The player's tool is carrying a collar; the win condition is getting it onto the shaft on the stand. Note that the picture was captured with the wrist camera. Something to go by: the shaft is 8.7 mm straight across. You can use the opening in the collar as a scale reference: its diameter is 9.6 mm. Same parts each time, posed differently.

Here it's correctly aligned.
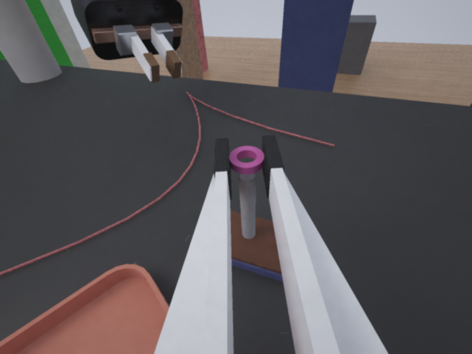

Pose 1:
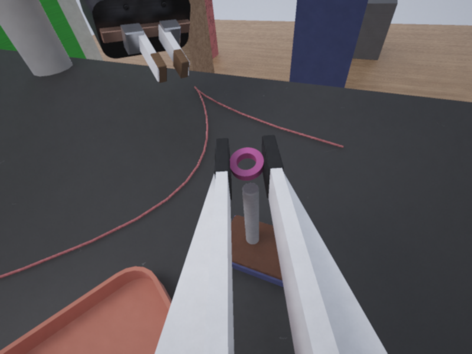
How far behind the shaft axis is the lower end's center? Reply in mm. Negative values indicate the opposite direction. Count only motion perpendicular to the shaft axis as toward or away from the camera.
4.1
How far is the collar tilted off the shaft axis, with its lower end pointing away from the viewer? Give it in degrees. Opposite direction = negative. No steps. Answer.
13
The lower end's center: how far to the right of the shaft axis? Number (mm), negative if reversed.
-1.1
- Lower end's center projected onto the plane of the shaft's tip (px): (248, 182)
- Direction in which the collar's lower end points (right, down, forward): [0.16, 0.51, 0.85]

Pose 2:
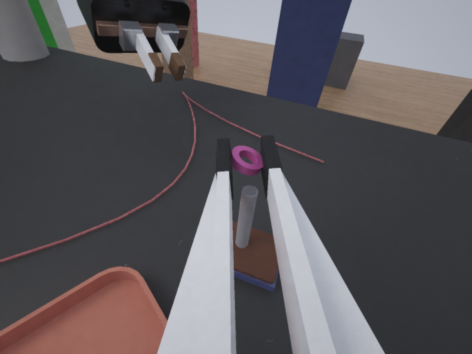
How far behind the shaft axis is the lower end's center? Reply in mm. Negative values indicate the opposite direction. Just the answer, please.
0.5
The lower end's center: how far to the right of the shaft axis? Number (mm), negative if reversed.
-4.5
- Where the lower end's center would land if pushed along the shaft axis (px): (241, 188)
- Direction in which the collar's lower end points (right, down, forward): [-0.35, 0.68, 0.64]

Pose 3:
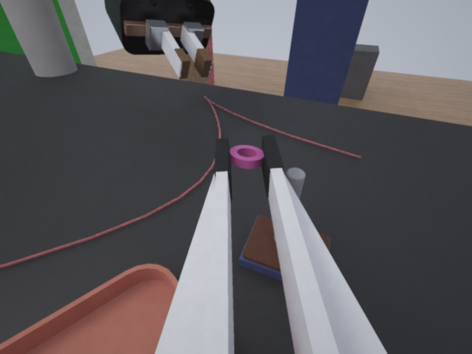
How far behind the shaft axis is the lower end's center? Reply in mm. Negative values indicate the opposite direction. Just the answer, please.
1.5
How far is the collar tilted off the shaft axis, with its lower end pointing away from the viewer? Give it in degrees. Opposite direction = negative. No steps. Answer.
-8
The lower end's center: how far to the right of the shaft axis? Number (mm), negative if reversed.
-23.7
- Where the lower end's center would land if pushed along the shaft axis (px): (245, 164)
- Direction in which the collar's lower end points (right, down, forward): [-0.08, 0.85, 0.52]

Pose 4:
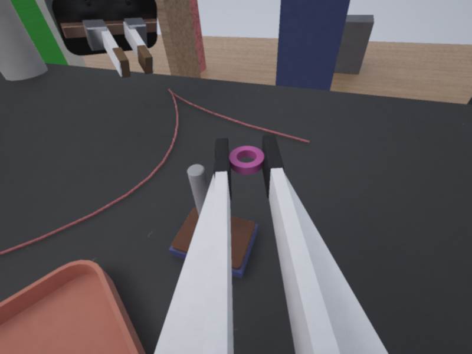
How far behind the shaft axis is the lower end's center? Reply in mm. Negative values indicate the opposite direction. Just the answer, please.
-3.6
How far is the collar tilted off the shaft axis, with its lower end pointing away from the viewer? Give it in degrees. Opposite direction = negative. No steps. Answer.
0
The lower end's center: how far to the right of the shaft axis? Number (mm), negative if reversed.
25.1
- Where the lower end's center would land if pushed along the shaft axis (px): (246, 167)
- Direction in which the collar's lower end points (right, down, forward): [0.06, 0.73, 0.68]

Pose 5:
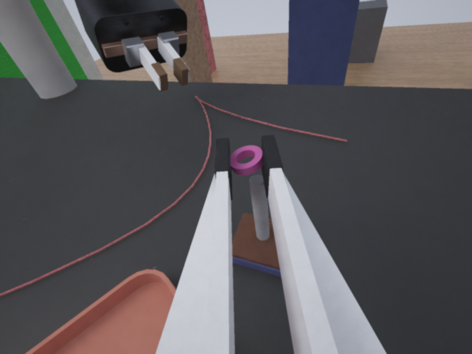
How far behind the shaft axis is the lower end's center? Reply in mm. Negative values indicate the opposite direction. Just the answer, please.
0.4
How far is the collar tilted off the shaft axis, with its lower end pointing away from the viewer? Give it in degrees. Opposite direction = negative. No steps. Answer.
0
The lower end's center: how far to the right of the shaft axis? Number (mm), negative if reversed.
-3.7
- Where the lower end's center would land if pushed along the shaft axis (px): (250, 179)
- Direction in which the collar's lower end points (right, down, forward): [0.32, 0.68, 0.66]

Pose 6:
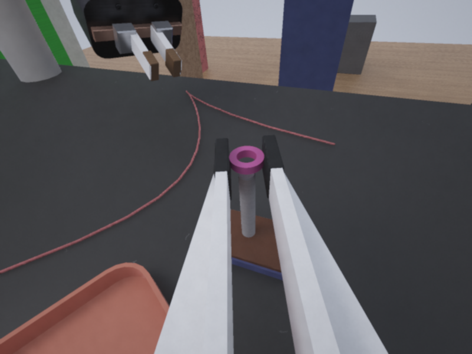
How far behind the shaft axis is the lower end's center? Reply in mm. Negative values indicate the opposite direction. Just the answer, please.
-0.2
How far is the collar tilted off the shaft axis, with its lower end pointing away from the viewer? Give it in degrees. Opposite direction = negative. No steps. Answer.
0
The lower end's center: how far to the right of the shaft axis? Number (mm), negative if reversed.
0.1
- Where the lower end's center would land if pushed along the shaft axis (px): (247, 173)
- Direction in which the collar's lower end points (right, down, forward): [0.06, 0.73, 0.68]

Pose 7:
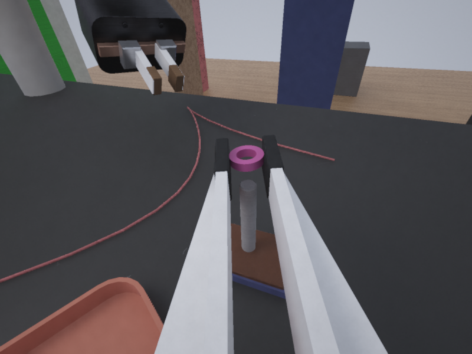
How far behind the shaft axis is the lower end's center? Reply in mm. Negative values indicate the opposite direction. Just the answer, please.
4.2
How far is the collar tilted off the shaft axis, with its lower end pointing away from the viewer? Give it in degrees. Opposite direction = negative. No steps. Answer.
-1
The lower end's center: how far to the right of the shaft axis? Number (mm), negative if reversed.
-0.5
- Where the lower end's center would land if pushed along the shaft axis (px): (247, 179)
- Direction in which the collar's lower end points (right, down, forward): [0.10, 0.79, 0.60]
